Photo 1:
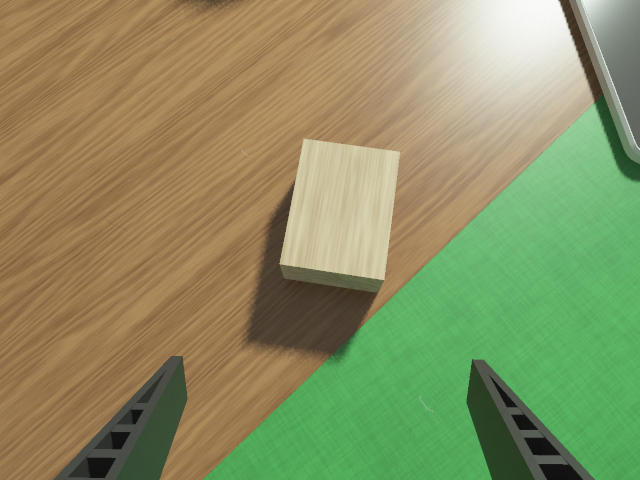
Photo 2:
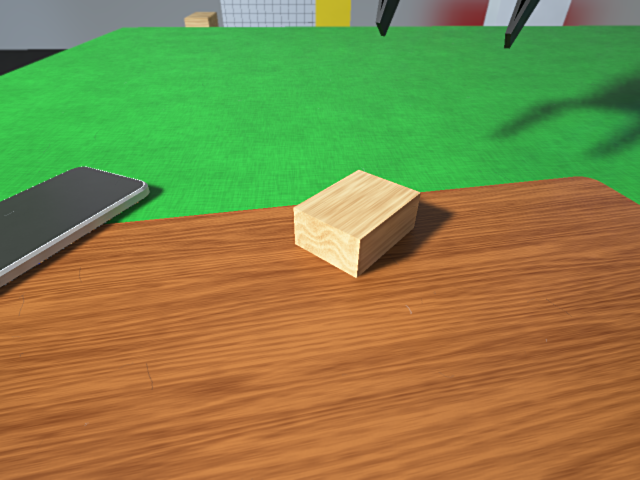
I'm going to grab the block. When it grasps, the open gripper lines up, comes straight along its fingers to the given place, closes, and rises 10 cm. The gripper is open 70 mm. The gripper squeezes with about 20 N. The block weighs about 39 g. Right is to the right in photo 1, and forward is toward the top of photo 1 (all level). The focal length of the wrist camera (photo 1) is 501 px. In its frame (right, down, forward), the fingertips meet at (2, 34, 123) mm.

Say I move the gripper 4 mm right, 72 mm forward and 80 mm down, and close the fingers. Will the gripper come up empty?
No

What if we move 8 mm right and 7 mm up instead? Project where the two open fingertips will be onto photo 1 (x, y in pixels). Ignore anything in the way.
(211, 376) and (511, 379)

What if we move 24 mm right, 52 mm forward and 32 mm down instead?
(294, 225) and (501, 226)

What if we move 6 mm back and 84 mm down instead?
(239, 403) and (413, 405)

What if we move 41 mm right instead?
(352, 377) and (638, 381)
